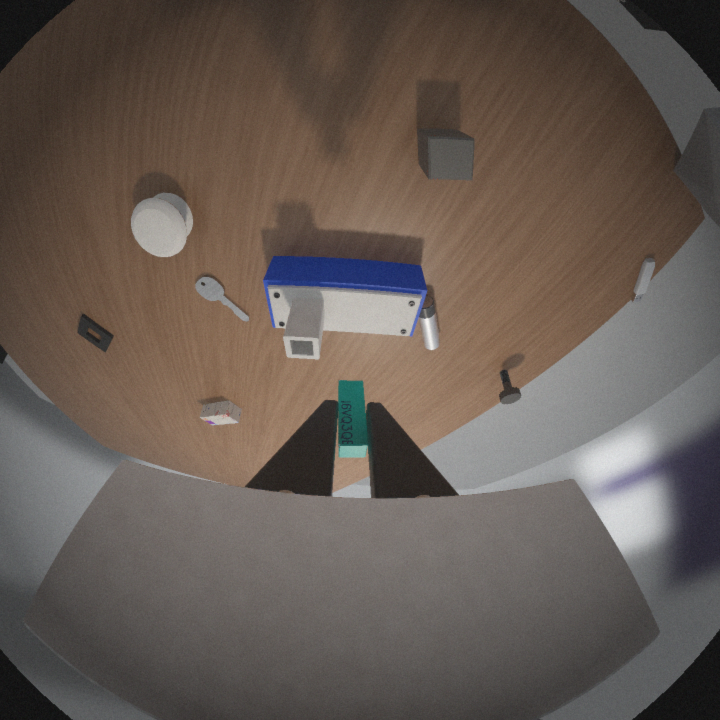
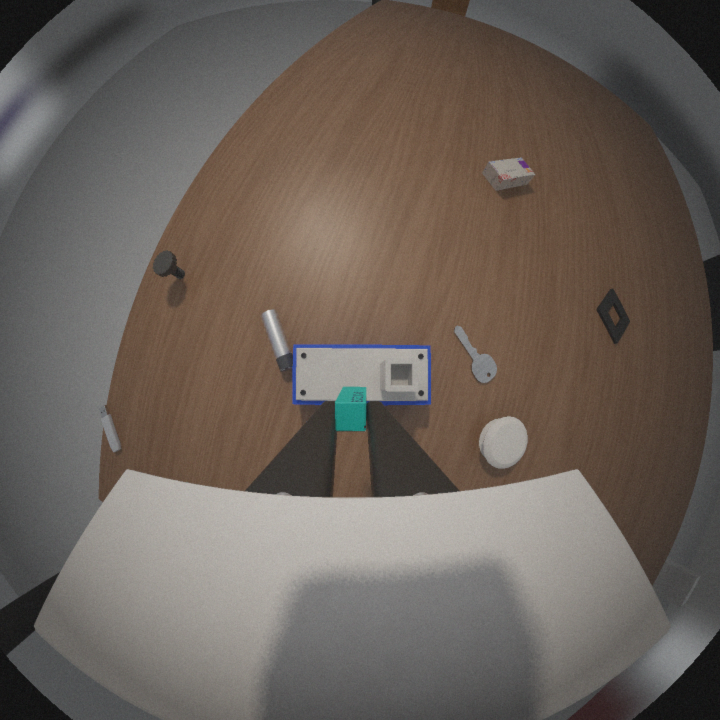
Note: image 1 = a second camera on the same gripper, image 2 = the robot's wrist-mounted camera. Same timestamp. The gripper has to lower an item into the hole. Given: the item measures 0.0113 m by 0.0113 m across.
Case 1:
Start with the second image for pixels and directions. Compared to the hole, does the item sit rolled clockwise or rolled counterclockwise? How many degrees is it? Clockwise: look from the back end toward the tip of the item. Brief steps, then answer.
Across its tip, its midline runs from (344, 398) to (365, 398)
Matched to the hole, that would run from (344, 397) to (365, 398)
So it's rolled about 0°
Answer: 0 deg

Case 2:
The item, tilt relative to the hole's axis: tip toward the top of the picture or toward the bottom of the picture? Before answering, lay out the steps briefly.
Tip at (354, 398)
30 mm back along its center line: (351, 414)
If it were straight, that would be at (355, 401)
The difference has a component of 13.1 px toward the bottom of the picture
At about 2.65 px/mm, that's 13.1 / 2.65 = 4.9 mm
Its back end leans asin(4.9 / 30) = 9° that way, so its tip points toward the top of the picture
Answer: up

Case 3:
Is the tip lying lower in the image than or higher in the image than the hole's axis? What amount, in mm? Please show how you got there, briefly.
Tip at (354, 398), hole at (401, 374)
Gap along the axis ≈ 31.2 mm
Pushed straight in, it lands at (354, 395)
Its miss has a component of 20.7 px toward the bottom of the picture
Scale that way ≈ 1.69 px/mm
Offset = 20.7 / 1.69 = 12.2 mm
Answer: 12.2 mm lower

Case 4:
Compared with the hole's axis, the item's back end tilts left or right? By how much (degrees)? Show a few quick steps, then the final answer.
Tip at (354, 398)
30 mm back along its center line: (351, 414)
If it were straight, that would be at (355, 401)
The difference has a component of 4.6 px left
At about 2.67 px/mm, that's 4.6 / 2.67 = 1.7 mm
Its back end leans asin(1.7 / 30) = 3° that way, so its tip points right
Answer: 3 deg left

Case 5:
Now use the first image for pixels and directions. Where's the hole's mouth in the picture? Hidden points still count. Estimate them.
(301, 348)

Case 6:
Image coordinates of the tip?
(350, 387)

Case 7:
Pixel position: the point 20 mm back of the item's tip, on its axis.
(351, 423)

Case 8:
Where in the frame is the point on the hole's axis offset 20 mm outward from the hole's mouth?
(296, 377)

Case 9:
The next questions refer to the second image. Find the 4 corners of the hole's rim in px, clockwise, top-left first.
(391, 364), (412, 364), (412, 385), (391, 385)

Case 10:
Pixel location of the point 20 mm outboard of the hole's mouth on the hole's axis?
(408, 373)

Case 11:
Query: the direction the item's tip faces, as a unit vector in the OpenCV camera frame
[0.06, -0.08, 1.00]

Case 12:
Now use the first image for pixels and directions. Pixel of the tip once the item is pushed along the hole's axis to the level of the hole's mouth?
(352, 337)
